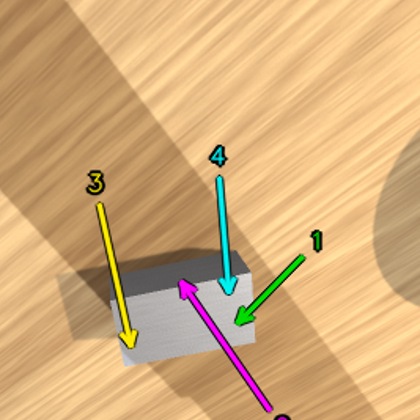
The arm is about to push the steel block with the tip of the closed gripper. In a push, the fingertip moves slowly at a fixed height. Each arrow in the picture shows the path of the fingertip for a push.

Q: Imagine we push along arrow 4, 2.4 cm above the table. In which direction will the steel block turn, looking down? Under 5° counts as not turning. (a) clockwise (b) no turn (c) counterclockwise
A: a

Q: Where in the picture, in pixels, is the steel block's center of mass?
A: (180, 308)
